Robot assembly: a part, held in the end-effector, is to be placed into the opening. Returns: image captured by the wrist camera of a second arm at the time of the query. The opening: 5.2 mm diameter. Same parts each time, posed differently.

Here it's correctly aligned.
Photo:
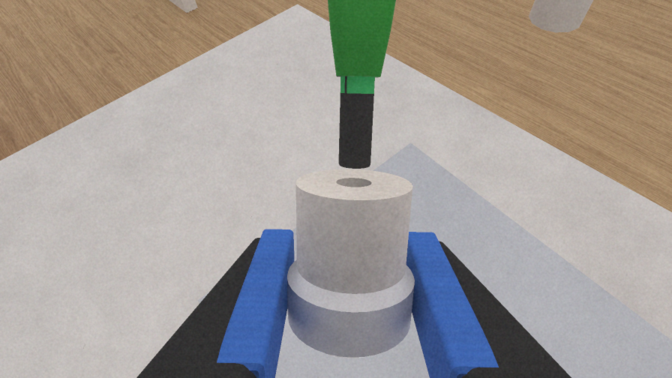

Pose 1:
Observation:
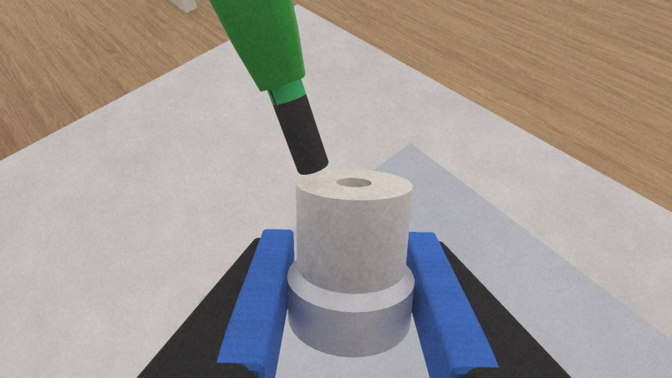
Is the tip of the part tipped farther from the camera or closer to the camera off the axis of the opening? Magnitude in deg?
Farther, 8 degrees
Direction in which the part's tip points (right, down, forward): [0.29, 0.87, 0.40]
